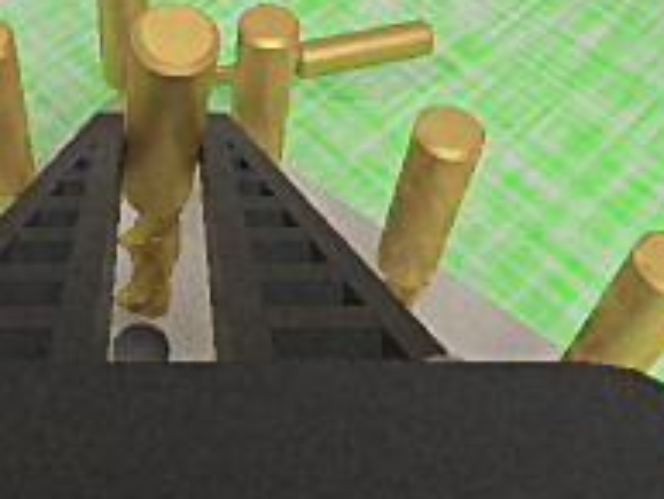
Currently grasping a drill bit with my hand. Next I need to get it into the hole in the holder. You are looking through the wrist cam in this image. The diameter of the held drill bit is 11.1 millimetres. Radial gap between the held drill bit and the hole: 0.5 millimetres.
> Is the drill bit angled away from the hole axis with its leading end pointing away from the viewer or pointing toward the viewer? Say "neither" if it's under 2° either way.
Away
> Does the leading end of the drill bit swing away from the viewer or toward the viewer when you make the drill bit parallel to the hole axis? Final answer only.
Toward
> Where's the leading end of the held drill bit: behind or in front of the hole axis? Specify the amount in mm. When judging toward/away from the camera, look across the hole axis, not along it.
Behind, 3 mm
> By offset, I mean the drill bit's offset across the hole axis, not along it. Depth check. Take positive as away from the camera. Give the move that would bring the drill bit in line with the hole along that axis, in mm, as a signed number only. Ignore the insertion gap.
-3
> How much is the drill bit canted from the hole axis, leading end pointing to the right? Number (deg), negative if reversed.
-3
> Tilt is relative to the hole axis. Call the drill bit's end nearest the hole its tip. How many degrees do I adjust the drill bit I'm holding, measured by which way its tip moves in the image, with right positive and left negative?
3°
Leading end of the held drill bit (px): (141, 302)
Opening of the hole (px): (141, 349)
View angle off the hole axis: 25°
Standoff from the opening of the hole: 14 mm
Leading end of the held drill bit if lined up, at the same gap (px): (140, 317)
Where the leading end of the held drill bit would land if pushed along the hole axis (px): (142, 335)
